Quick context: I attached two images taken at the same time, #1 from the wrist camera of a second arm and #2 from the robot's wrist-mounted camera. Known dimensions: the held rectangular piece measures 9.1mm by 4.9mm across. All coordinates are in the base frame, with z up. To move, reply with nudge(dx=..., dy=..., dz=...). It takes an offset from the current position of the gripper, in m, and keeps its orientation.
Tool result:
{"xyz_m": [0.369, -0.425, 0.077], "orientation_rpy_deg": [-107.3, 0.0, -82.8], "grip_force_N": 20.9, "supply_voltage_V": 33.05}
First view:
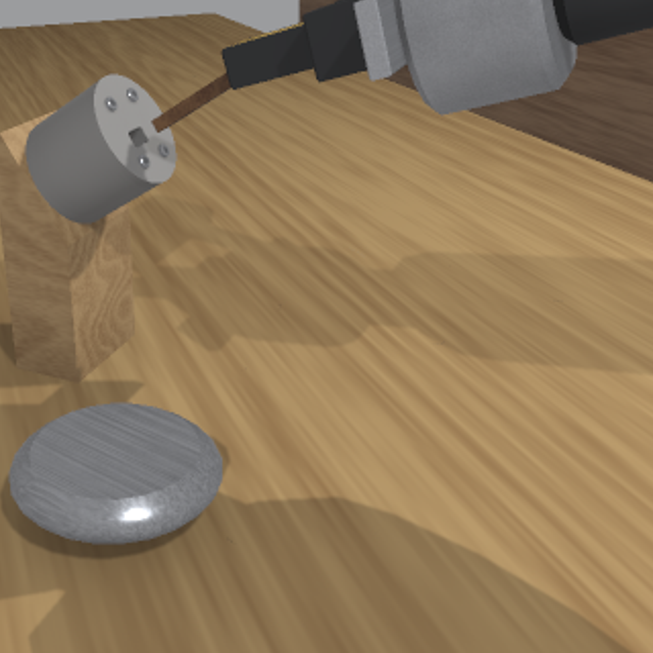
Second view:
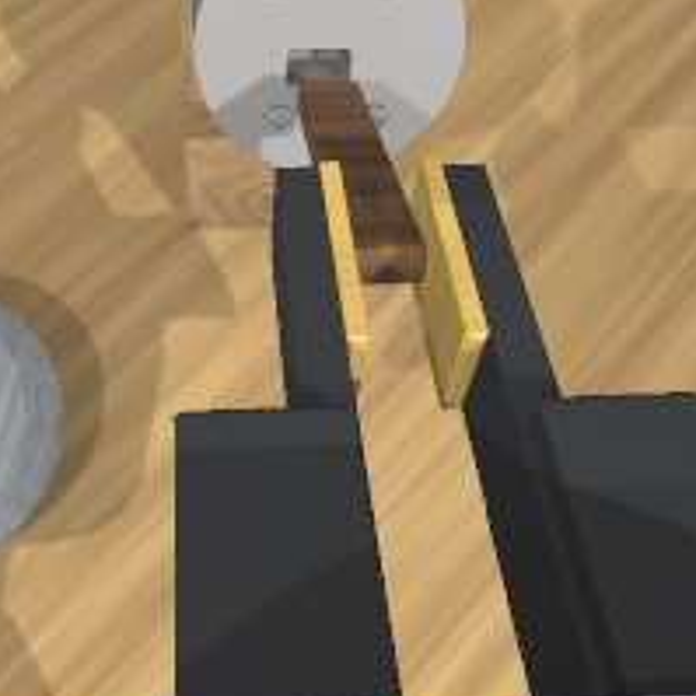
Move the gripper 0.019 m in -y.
nudge(dx=0.000, dy=-0.019, dz=0.000)
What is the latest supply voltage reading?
33.05 V
